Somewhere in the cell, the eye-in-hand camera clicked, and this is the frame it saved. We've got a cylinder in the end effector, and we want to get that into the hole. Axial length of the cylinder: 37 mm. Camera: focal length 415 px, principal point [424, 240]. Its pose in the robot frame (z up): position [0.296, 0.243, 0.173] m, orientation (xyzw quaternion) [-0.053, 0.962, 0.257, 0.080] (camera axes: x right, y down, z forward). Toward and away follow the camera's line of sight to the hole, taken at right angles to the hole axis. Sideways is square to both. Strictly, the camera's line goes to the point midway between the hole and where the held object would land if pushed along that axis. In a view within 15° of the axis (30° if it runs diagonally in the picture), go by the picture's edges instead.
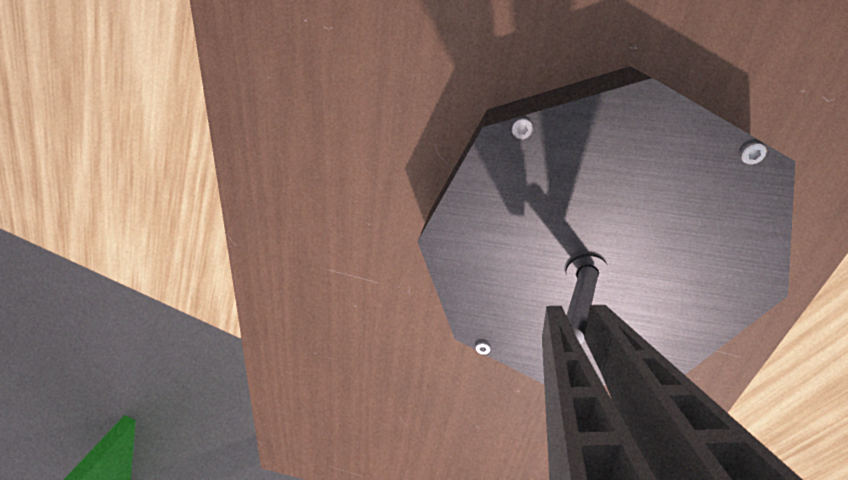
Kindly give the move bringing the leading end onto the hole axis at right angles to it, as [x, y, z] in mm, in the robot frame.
[-0.4, 1.5, 0.0]
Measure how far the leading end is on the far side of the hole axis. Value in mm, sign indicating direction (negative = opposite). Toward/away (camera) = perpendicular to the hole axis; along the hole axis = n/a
-1.6
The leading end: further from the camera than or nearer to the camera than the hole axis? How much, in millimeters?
1.6 mm nearer
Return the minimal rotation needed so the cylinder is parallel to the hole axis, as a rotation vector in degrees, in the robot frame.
[1, -16, 0]
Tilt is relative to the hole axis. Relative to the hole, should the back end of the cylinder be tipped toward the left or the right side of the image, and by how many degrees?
Toward the right side, 15 degrees
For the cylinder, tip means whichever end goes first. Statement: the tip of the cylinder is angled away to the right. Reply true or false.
true
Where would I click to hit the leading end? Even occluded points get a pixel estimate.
[588, 274]
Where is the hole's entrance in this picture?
[587, 273]
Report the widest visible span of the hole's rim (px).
24
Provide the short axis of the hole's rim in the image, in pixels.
18
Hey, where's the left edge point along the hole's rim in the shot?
[575, 276]
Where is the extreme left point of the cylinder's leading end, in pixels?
[579, 275]
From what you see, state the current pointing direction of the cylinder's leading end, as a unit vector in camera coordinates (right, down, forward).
[0.44, -0.45, 0.78]
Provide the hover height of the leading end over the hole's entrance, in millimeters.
3.0
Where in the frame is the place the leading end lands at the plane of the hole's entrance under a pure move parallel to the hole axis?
[587, 270]
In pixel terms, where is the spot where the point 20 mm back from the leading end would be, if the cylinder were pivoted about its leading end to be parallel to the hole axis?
[597, 307]
